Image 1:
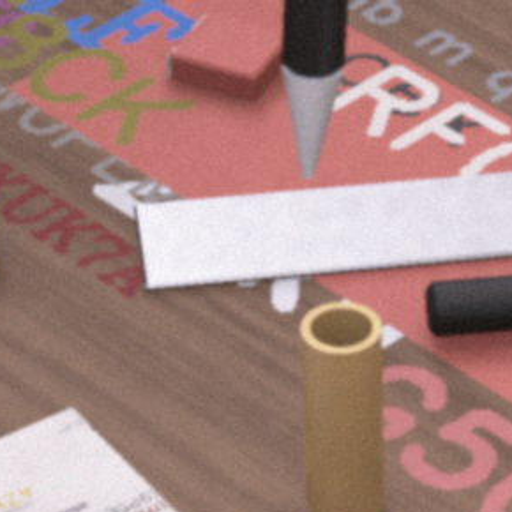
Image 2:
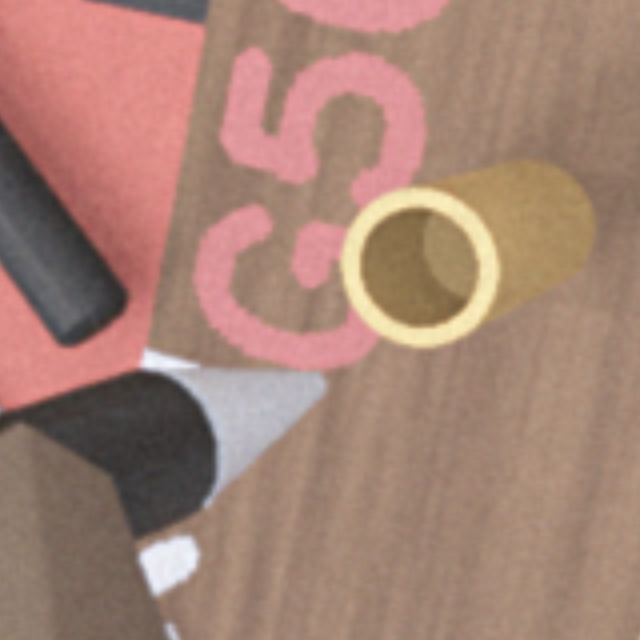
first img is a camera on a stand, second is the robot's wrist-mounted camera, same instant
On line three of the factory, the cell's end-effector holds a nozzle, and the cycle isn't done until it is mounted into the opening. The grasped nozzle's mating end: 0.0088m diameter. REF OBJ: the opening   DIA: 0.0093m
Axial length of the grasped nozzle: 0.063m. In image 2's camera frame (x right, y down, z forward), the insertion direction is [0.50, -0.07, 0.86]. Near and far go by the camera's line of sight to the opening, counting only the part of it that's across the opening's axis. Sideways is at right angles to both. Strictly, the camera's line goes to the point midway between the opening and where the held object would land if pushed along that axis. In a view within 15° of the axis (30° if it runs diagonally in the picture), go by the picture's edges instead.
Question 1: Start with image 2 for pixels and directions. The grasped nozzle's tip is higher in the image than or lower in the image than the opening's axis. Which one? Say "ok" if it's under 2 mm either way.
Lower
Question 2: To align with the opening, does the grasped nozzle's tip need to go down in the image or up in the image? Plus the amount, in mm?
Up, 4.5 mm
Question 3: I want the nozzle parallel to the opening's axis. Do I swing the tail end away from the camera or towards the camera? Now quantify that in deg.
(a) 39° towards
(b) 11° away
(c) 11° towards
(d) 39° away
c
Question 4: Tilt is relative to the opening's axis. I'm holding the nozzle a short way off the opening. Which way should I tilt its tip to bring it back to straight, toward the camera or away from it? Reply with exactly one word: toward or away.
away
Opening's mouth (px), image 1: (341, 327)
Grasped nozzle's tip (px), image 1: (307, 176)
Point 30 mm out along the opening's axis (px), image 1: (337, 163)
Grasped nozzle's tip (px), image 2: (314, 384)
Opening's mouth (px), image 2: (418, 267)
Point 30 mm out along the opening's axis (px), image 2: (277, 321)
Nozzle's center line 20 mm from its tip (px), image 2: (130, 454)
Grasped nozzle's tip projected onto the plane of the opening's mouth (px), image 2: (434, 326)
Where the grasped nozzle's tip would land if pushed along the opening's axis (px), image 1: (311, 321)
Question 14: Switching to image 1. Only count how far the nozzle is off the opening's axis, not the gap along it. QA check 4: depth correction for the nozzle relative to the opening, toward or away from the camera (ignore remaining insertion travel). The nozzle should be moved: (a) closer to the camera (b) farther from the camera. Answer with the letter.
a
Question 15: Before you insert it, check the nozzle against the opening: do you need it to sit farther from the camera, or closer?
Closer
